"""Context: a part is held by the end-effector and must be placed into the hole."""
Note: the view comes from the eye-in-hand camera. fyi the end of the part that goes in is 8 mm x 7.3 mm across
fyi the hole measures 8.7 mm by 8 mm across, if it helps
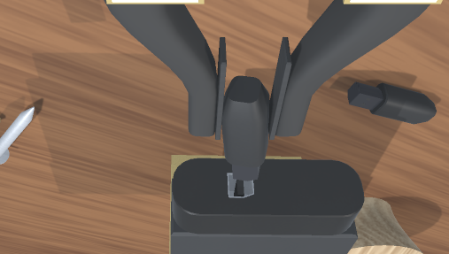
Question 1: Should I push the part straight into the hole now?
No. Swing the part's back end 7° right and 3° away from the camera, pivoting on its tip. Roll it 14° counterclockwise, as seen from its back end. Move the part 1.0 mm left and 3.8 mm away from the camera. Then push it straight in.
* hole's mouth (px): (240, 185)
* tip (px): (247, 169)
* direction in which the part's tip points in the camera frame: [0.11, 0.56, 0.82]
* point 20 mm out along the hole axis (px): (247, 152)
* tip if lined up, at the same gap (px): (246, 159)
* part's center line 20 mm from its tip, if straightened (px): (255, 132)
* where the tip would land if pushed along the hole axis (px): (241, 195)
